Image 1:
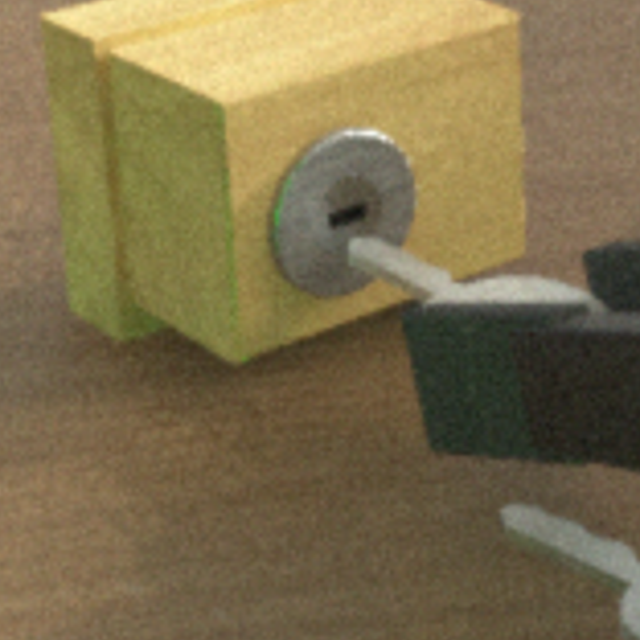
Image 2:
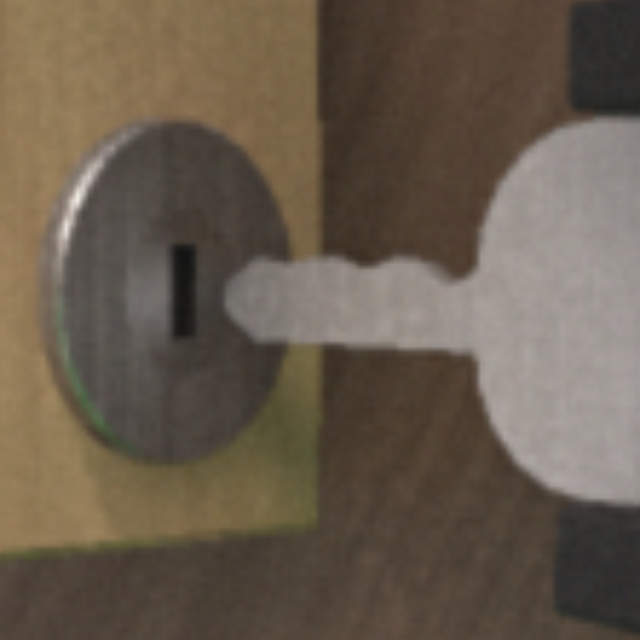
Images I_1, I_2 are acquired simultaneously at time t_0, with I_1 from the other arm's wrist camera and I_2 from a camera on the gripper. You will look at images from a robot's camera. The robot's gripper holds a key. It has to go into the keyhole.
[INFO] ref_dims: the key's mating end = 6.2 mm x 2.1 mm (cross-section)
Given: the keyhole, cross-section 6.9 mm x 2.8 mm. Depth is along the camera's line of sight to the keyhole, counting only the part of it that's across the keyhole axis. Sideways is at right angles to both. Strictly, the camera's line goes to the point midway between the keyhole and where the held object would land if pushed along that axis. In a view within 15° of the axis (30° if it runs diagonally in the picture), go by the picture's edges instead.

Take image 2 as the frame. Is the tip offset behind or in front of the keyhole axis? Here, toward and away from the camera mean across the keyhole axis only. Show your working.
Image 2: tip at (235, 296), keyhole at (183, 291)
Image 1: tip at (353, 245), keyhole at (348, 215)
Let g be the gap along the axis, d the offset away from image 2's camera, and s the offset downward in image 2
s ≈ 0.2 mm
In image 2 it looks 3.9 mm out along the axis: 0.7 g + 0.71 d = 3.9
In image 1 it looks 3.5 mm across the axis (down is positive): 0.82 d + 0.57 s = 3.5
Solving: g = 1.4 mm, d = 4.1 mm
Final answer: Behind
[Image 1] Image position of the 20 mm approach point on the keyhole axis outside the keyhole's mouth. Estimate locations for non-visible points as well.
(432, 256)
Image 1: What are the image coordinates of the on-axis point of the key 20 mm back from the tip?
(438, 287)
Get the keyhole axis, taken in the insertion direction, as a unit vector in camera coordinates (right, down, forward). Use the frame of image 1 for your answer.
[-0.64, -0.23, 0.73]
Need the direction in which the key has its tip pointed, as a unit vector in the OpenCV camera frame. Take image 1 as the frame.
[-0.64, -0.23, 0.73]
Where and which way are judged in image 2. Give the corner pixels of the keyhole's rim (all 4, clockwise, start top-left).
(170, 244), (196, 244), (196, 338), (170, 339)
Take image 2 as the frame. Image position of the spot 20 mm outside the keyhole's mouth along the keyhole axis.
(386, 298)
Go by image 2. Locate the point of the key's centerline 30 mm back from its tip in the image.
(552, 308)
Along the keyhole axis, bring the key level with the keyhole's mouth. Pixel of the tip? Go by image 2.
(221, 296)
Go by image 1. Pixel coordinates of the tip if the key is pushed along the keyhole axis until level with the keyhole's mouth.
(347, 242)
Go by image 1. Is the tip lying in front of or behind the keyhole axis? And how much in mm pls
Behind, 2.2 mm
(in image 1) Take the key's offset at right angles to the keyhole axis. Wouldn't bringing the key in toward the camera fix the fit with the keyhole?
Yes
